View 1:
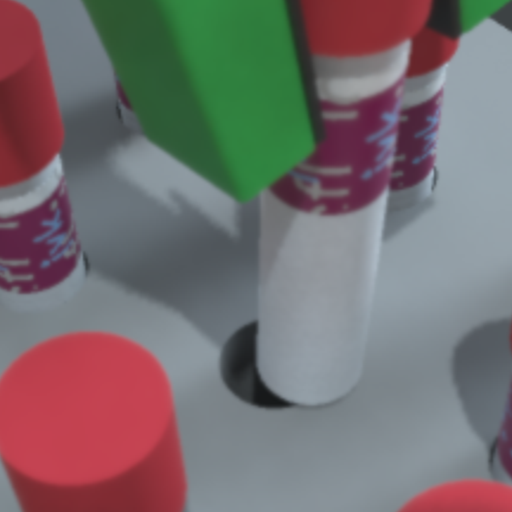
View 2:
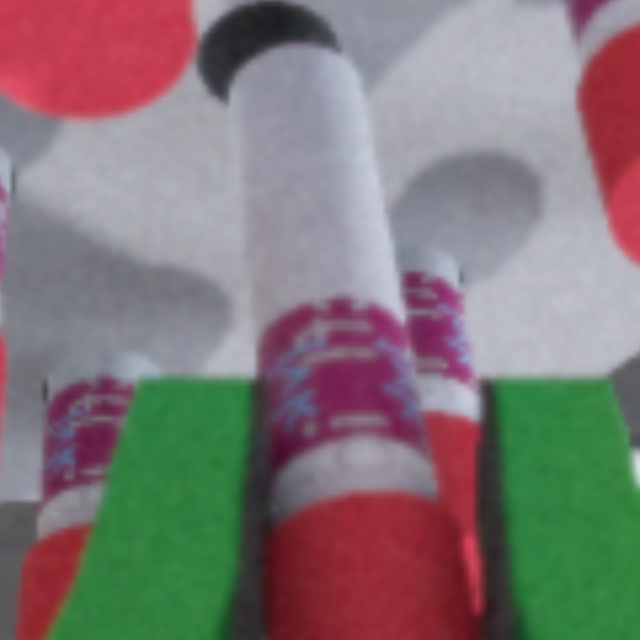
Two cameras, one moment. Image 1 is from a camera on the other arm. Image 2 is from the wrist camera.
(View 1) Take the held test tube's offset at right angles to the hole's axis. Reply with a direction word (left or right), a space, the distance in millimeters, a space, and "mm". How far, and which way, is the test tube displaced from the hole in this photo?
right 4.2 mm
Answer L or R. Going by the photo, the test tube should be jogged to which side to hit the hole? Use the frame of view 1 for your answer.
L
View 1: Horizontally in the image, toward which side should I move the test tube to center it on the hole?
The left.
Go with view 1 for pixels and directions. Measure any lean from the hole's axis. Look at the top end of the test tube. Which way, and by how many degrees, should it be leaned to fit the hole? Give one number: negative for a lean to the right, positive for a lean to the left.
+3°
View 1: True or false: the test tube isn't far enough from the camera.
True
